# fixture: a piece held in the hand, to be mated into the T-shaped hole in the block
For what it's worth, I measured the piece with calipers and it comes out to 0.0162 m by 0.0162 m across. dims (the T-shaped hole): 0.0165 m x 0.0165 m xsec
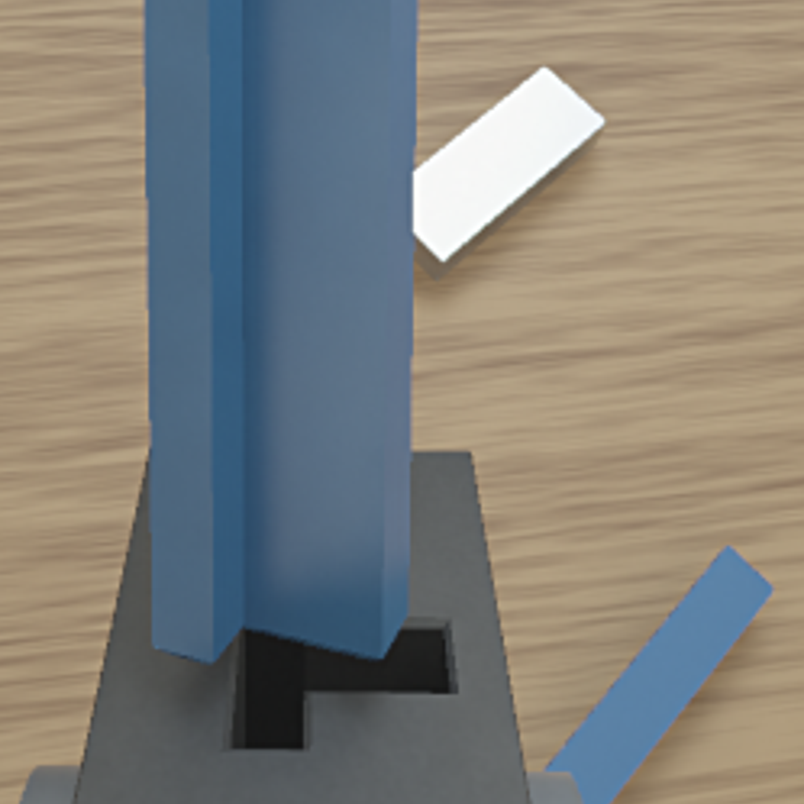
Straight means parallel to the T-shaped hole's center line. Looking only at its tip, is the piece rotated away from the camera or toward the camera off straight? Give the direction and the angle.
Toward the camera, 13°
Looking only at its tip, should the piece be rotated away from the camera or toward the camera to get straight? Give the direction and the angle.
Away from the camera, 13°
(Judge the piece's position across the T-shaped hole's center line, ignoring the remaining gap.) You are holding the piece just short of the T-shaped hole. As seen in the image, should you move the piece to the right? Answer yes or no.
Yes
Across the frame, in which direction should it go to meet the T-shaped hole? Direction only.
right
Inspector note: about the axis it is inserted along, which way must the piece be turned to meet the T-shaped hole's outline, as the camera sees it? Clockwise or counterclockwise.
counterclockwise
